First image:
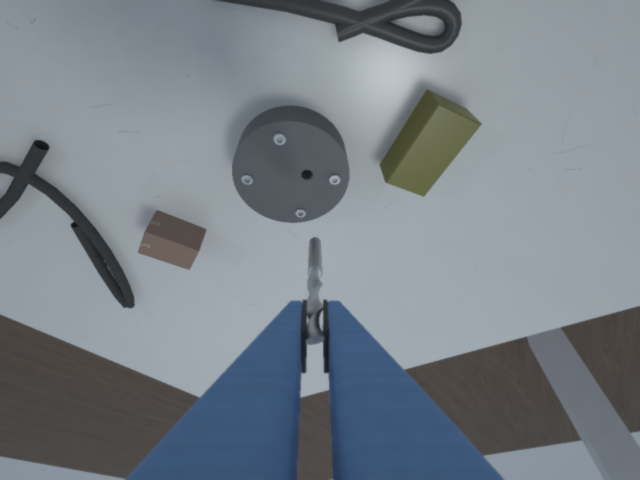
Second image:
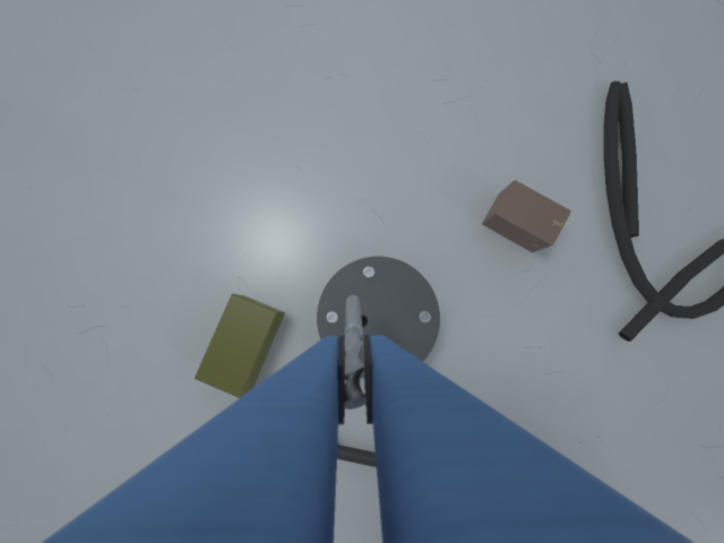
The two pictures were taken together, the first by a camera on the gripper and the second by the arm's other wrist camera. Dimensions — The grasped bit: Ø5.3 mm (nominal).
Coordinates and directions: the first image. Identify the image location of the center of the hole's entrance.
(306, 175)
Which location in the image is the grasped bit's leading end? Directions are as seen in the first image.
(315, 242)
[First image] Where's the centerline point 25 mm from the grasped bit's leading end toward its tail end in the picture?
(315, 268)
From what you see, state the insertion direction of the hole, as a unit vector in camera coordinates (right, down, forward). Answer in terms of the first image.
[-0.02, -0.69, 0.73]
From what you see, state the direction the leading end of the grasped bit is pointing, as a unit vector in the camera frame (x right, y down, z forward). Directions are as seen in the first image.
[0.00, -0.38, 0.93]
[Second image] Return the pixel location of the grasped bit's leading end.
(353, 301)
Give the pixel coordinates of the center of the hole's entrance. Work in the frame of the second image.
(361, 321)
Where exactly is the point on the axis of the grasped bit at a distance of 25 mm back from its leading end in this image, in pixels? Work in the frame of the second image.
(353, 327)
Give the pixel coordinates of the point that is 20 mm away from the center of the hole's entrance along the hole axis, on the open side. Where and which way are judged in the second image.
(361, 321)
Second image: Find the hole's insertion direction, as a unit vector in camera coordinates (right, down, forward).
[0.01, 0.13, 0.99]
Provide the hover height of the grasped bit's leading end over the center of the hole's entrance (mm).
42
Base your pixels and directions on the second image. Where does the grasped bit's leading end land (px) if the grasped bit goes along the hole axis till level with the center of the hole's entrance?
(355, 304)
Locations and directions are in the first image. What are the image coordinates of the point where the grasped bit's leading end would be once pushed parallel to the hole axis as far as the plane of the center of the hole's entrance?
(313, 188)
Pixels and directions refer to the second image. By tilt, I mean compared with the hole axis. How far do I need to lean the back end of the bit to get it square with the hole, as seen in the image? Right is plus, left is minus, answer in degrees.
-2°
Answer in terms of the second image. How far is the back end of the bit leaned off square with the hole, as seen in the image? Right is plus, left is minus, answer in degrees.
2°
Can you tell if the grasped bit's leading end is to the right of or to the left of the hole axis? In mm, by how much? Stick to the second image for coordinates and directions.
3 mm left
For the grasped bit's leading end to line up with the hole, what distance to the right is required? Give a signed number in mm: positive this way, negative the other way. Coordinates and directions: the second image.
3
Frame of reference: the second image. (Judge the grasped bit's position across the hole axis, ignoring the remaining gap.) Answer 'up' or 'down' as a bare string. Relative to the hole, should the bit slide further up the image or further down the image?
down
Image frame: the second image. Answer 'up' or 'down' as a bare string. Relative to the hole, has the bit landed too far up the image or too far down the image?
up
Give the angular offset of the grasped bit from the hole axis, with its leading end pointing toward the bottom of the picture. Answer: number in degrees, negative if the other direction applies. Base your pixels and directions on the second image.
-21
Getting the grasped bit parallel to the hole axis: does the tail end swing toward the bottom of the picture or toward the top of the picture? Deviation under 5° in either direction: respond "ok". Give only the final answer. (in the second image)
up
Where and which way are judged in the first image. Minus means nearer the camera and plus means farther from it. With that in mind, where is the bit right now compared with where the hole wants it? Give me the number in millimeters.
+8 mm
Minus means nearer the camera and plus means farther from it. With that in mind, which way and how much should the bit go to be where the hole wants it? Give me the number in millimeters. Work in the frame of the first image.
-8 mm
